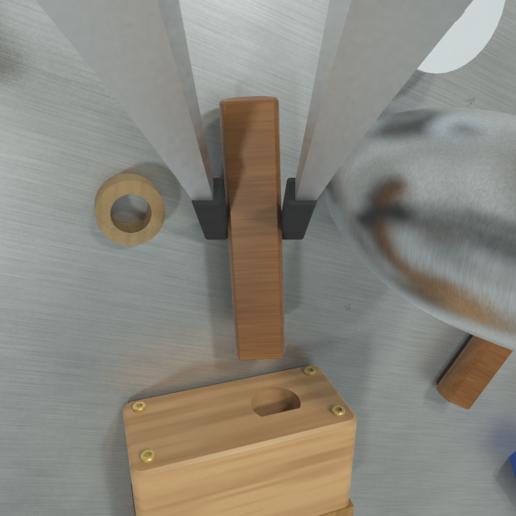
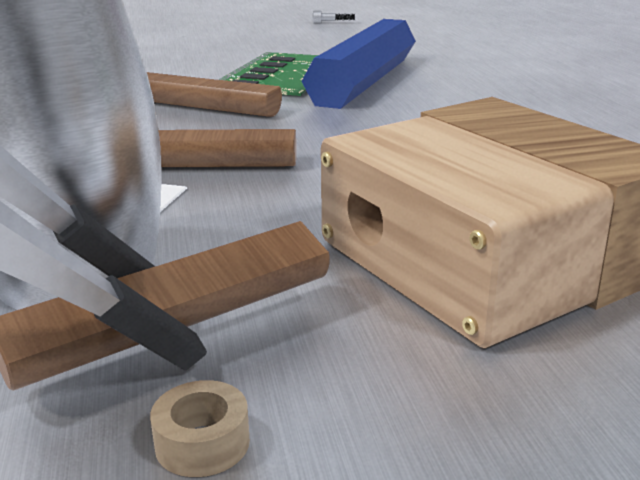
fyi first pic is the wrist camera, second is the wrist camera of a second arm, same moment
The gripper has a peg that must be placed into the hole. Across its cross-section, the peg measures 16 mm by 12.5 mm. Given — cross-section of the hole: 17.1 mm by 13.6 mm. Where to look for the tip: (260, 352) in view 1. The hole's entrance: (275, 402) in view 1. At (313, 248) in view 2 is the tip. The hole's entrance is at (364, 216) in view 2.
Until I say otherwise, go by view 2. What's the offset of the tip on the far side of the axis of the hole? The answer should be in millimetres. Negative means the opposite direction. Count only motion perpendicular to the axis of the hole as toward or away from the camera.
-2.9
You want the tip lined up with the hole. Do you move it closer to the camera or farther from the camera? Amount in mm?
2.9 mm farther
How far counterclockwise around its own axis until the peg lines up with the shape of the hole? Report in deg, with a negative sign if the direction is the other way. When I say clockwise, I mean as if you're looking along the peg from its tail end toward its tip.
18
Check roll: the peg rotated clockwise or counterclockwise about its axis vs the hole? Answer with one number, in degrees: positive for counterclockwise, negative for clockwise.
-18
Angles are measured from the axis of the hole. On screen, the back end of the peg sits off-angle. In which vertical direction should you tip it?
Up
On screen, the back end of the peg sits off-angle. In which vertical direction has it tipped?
Down
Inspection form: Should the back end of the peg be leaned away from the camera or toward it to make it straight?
The back end should be leaned 2° away from the camera.
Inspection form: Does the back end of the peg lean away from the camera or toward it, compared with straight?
The back end leans 2° toward the camera.
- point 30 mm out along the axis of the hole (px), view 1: (277, 326)
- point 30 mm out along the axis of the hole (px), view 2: (270, 243)
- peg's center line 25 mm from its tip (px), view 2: (228, 277)
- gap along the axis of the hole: 19.9 mm
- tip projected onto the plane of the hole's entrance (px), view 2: (374, 229)
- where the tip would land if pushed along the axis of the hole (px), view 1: (260, 401)
